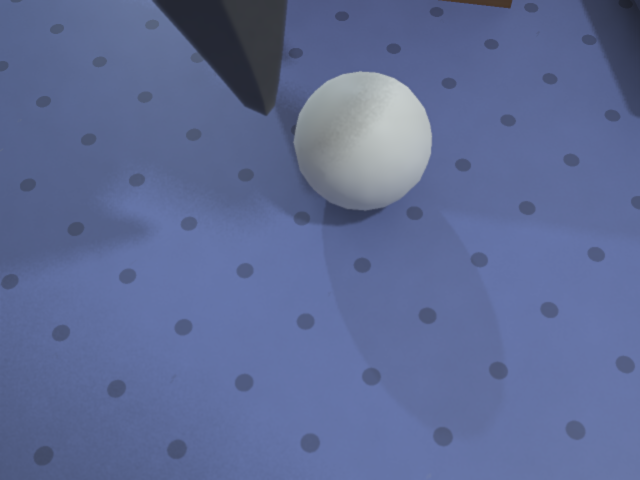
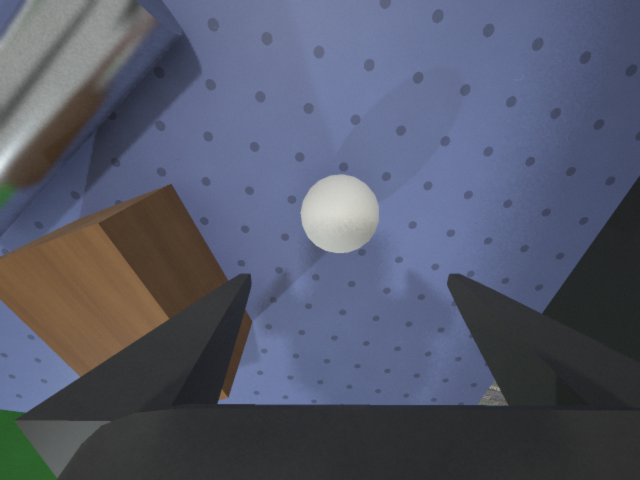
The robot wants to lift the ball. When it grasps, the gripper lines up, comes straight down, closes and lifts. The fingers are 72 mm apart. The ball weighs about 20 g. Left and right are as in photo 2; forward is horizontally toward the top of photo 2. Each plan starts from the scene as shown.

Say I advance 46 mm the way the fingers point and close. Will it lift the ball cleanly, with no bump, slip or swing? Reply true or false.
true

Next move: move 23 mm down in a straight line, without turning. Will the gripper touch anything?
No

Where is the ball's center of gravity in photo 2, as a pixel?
(339, 214)

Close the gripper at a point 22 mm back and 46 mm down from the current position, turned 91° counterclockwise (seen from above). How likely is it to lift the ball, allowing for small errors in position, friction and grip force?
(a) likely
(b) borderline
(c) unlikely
c

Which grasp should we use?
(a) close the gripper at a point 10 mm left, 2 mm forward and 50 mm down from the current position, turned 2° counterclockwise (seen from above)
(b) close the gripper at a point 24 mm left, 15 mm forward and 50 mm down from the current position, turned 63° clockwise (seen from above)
(a)

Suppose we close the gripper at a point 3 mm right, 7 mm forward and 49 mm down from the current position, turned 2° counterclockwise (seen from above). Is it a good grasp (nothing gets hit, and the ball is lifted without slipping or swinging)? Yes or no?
Yes

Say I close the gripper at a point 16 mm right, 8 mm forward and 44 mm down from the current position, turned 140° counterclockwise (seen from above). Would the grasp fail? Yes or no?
Yes

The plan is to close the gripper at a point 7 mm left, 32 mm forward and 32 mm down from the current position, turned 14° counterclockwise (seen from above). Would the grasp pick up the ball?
No

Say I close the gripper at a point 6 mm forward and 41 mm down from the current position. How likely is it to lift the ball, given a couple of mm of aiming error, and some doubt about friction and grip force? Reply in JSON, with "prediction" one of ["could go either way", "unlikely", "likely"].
{"prediction": "could go either way"}

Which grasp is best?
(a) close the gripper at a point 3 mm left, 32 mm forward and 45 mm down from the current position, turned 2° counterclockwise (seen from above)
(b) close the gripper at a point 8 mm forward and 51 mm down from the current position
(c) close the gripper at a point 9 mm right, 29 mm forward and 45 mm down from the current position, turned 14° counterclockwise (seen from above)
(b)

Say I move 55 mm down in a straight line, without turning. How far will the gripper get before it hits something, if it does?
All the way

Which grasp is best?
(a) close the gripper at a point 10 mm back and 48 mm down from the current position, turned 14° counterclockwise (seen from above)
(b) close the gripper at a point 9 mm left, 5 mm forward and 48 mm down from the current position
(b)
